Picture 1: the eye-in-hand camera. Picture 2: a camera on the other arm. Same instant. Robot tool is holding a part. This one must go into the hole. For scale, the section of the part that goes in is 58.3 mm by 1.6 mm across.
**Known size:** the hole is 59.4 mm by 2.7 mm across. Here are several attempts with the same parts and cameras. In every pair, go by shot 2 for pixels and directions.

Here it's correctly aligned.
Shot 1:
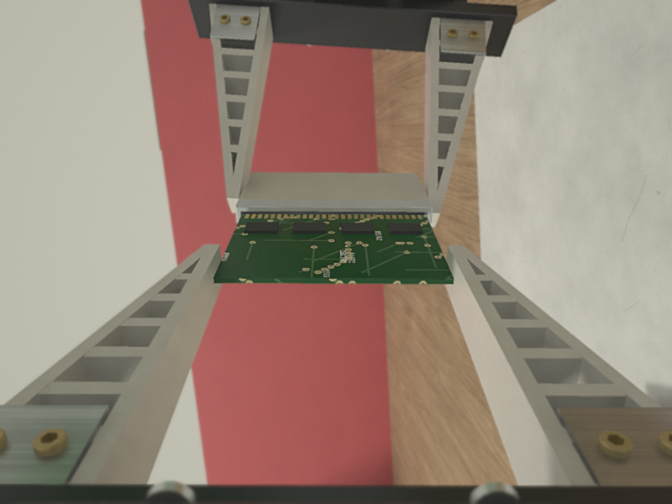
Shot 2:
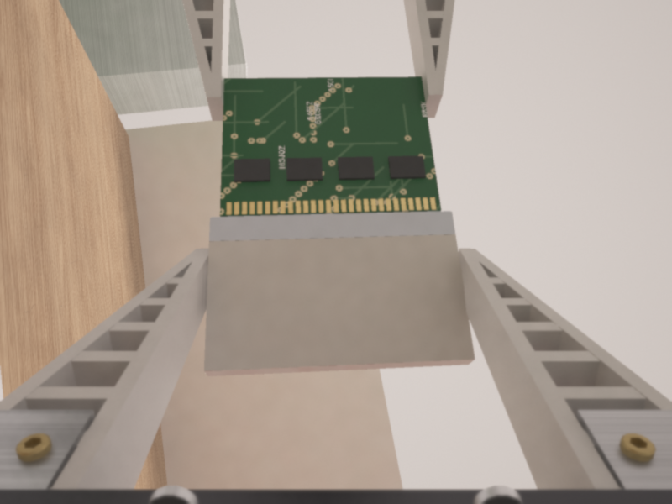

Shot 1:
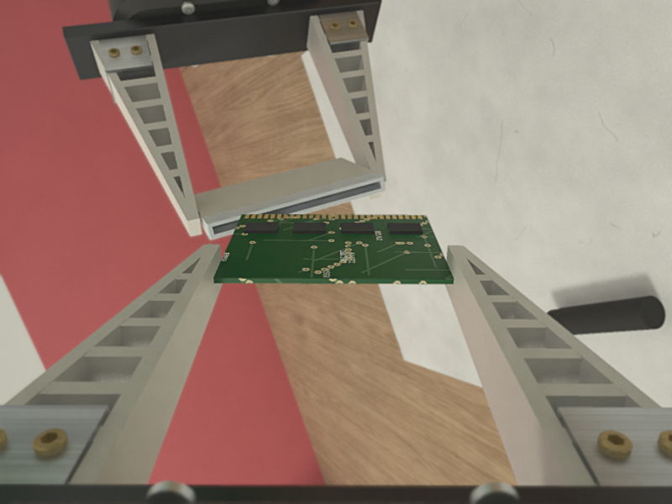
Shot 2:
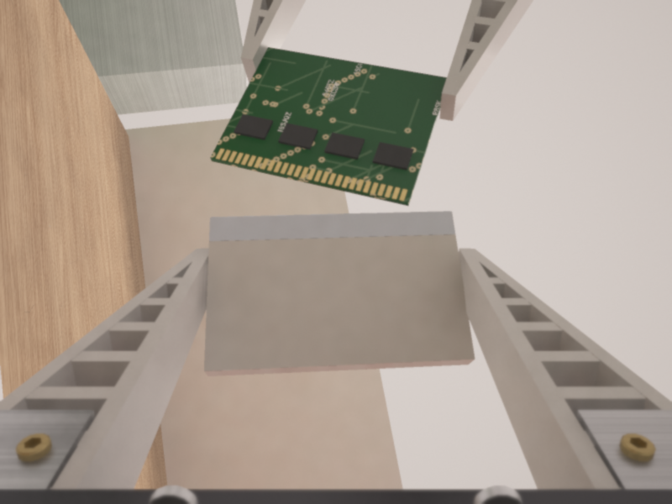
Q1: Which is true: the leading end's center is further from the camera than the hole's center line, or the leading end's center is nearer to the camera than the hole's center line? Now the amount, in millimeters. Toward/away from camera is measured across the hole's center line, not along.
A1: further, 1.7 mm
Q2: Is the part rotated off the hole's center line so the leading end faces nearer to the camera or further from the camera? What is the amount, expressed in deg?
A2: nearer, 2.0 degrees
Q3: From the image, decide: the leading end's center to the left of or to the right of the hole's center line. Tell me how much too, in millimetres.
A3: left, 6.8 mm
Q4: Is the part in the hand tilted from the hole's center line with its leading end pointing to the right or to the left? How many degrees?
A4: left, 21.8 degrees
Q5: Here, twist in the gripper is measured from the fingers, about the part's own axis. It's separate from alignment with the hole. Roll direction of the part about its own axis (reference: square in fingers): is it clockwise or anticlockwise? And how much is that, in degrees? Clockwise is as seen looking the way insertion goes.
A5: 0.0 degrees
